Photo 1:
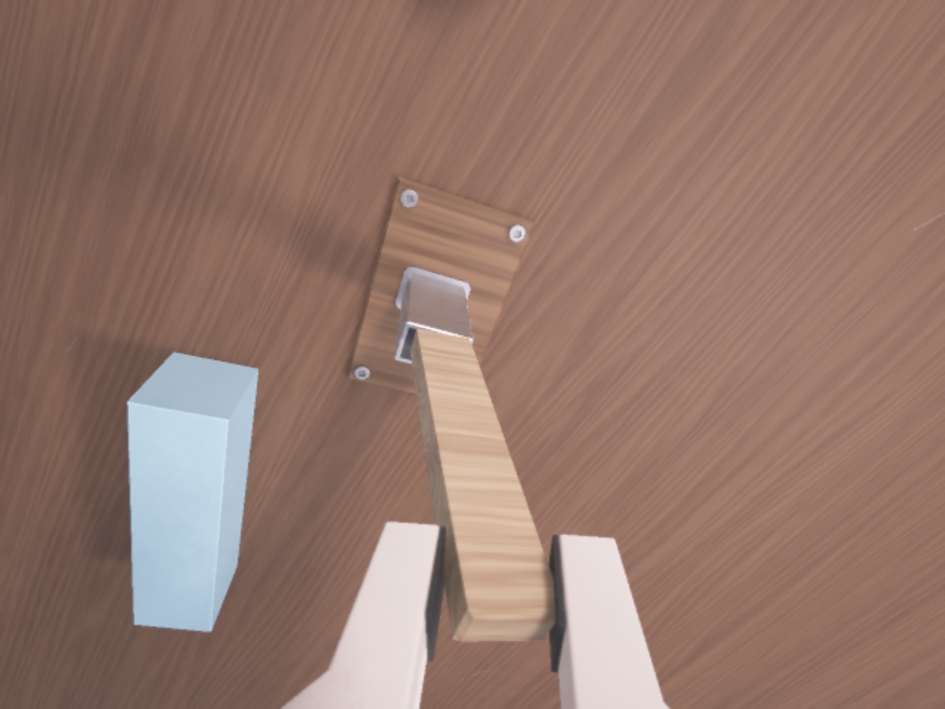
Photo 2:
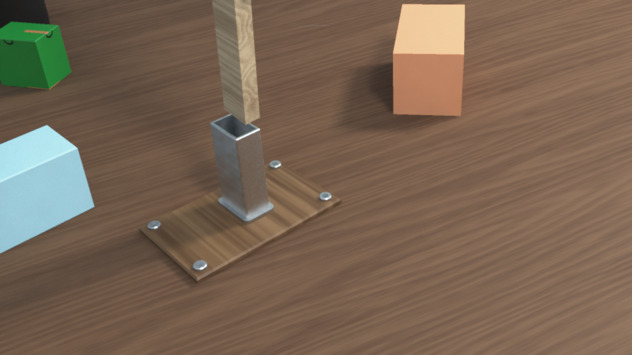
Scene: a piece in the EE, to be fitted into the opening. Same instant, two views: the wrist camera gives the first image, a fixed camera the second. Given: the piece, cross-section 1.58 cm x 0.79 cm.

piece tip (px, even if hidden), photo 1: [439, 343]
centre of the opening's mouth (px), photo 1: [434, 350]
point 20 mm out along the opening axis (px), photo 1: [434, 385]
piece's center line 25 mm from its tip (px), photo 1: [452, 395]
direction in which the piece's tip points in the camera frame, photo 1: [-0.18, -0.54, 0.82]
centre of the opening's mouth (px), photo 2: [234, 125]
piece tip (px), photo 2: [242, 115]
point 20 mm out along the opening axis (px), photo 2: [228, 86]
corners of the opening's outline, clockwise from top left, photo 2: [213, 122], [232, 114], [256, 128], [236, 137]
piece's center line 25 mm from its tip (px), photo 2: [237, 68]
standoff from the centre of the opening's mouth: 3.7 mm
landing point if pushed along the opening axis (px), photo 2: [243, 122]
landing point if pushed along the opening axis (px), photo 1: [439, 337]
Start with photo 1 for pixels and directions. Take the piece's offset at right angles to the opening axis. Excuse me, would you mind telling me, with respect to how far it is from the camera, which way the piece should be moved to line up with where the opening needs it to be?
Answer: Farther from the camera
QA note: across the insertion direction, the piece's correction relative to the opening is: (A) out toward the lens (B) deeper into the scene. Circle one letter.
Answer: B
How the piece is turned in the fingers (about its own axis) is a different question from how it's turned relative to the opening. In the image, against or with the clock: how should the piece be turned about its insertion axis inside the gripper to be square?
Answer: against the clock
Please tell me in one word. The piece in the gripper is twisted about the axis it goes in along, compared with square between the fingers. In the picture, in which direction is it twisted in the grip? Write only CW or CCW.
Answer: CW
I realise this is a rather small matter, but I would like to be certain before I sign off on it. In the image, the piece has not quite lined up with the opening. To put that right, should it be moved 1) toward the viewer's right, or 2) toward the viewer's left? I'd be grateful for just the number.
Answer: 2
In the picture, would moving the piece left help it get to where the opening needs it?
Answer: Yes
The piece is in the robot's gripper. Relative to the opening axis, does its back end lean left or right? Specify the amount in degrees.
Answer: right, 6.2°
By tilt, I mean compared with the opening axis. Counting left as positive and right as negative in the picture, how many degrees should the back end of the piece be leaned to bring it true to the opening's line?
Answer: 6.2°
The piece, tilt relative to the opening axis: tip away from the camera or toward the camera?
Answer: toward
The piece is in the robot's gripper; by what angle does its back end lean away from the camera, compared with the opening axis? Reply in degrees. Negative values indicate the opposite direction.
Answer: +4.3
